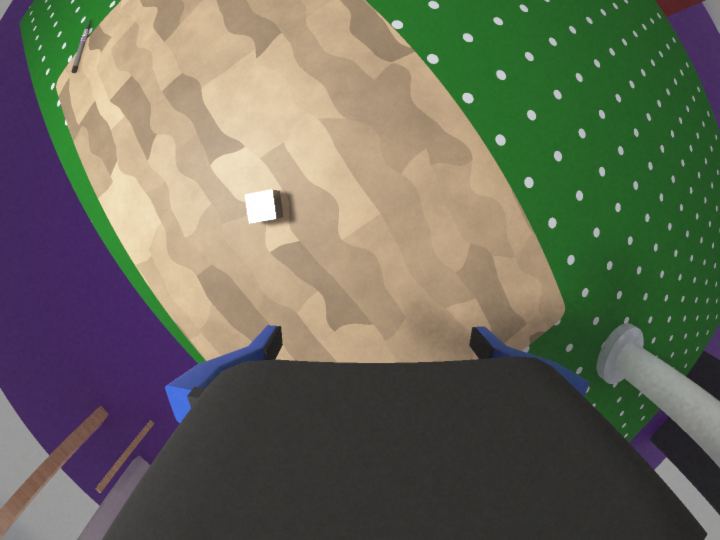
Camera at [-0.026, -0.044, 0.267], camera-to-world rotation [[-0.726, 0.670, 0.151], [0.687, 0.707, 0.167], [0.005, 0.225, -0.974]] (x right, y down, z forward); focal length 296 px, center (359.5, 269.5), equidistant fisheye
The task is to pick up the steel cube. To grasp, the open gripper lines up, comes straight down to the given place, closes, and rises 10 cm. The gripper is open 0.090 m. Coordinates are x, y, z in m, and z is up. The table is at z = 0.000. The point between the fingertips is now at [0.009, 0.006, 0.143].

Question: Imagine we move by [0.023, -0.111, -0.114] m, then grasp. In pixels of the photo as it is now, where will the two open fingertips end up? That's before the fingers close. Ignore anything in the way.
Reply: [209, 202] and [309, 198]

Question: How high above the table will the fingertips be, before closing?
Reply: 0.030 m

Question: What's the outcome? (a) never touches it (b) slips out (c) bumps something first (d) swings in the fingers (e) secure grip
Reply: a

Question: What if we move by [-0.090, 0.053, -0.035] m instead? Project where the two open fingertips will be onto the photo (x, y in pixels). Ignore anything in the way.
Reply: [473, 269] and [585, 271]

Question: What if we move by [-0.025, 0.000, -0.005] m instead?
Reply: [320, 297] and [503, 298]

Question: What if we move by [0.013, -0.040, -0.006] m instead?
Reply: [211, 288] and [395, 293]

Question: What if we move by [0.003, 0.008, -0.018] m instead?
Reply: [297, 334] and [463, 334]
